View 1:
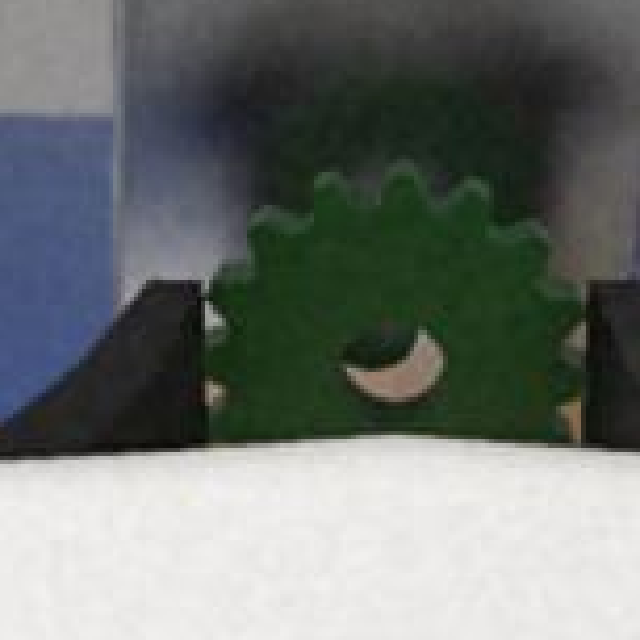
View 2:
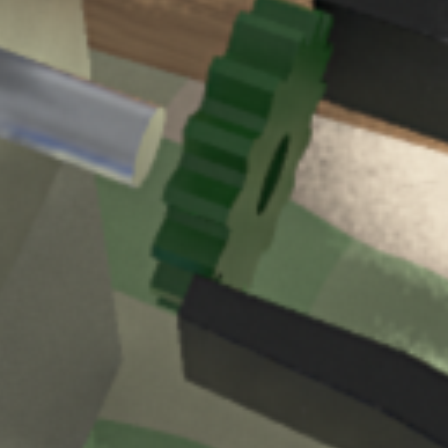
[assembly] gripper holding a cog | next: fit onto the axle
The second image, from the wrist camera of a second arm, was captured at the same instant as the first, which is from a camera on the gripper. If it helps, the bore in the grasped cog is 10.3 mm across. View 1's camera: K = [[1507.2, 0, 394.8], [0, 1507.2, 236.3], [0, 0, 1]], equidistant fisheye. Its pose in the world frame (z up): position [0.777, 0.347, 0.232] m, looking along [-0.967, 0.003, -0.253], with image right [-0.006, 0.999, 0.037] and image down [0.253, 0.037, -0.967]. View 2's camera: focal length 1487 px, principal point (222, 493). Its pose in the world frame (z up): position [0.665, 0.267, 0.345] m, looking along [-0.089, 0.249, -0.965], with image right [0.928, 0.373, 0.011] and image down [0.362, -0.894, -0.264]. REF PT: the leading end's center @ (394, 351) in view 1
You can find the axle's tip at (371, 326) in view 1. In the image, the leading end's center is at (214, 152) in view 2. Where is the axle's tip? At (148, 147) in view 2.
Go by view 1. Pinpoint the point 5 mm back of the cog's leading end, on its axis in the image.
(393, 366)
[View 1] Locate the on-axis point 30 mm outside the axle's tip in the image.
(364, 434)
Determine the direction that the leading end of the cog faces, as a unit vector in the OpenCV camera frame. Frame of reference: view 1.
[0.02, -0.23, 0.97]
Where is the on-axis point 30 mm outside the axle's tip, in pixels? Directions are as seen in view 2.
(382, 234)
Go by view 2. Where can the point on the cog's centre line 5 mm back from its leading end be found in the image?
(252, 166)
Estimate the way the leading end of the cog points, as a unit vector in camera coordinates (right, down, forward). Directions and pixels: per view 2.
[-0.92, -0.37, 0.12]
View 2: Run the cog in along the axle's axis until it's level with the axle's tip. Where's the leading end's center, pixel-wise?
(156, 131)
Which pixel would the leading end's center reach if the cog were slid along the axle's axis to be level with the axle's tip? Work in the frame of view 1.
(394, 327)
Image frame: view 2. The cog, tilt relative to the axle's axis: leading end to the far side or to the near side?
far side
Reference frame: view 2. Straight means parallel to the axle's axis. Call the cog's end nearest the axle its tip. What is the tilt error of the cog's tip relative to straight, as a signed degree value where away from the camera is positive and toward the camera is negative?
+2°
